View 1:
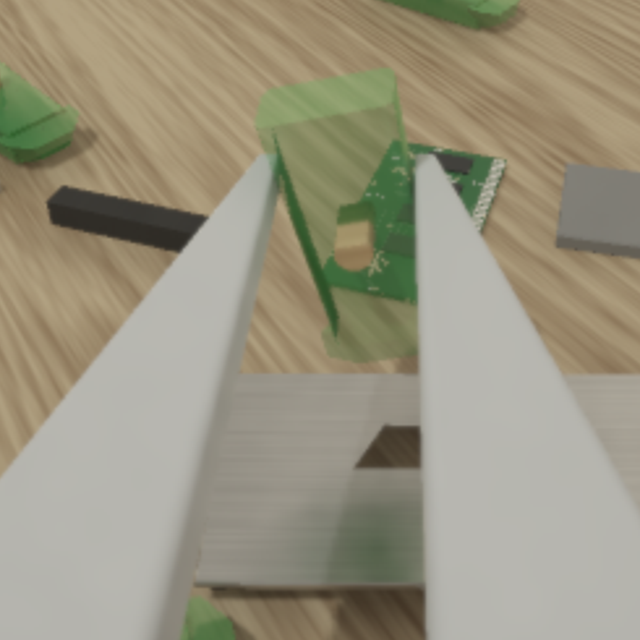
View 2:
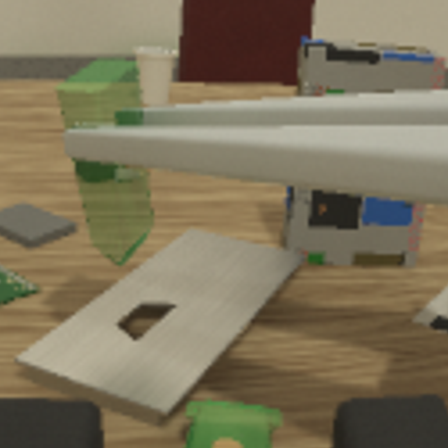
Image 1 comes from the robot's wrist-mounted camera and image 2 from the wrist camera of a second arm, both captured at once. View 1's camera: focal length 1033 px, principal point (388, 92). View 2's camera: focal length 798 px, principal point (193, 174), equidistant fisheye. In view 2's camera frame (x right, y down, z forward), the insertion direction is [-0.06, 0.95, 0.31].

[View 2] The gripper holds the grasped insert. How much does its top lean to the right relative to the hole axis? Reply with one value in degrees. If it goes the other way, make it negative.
-9

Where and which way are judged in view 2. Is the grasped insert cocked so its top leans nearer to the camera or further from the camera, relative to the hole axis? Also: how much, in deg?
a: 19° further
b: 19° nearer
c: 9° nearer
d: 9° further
c

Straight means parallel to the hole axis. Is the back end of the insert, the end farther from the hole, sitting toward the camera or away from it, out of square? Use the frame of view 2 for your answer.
Toward the camera

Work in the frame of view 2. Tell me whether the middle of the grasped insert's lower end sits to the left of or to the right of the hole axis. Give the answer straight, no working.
left

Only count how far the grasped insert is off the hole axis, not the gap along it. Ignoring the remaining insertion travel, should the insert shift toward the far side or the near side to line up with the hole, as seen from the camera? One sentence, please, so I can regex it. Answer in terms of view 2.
It should shift toward the far side.

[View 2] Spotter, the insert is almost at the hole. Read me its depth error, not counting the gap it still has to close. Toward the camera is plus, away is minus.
+3.9 mm

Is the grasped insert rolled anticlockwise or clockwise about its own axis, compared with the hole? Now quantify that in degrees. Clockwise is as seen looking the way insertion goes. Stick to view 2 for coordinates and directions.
0°

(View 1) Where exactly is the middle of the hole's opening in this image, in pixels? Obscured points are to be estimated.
(424, 446)

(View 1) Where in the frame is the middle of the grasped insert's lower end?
(395, 350)

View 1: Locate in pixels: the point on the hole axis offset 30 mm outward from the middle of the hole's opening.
(426, 349)

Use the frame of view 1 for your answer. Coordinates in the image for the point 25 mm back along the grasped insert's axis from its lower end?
(369, 255)

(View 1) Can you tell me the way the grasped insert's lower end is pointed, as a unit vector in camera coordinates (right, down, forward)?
[0.21, 0.86, 0.46]

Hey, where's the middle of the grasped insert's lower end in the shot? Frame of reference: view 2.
(126, 253)

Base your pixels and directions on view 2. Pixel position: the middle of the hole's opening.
(143, 317)

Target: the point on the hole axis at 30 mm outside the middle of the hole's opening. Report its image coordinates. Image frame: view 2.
(146, 237)

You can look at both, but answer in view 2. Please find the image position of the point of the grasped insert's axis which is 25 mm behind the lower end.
(115, 185)

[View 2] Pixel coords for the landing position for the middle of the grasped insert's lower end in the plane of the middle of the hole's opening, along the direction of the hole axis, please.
(124, 322)

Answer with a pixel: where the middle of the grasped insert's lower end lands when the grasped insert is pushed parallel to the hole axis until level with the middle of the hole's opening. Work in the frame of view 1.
(395, 432)

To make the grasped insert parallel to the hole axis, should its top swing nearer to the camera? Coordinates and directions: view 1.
yes

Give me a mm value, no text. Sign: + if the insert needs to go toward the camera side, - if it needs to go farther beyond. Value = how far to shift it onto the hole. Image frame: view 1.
3.7
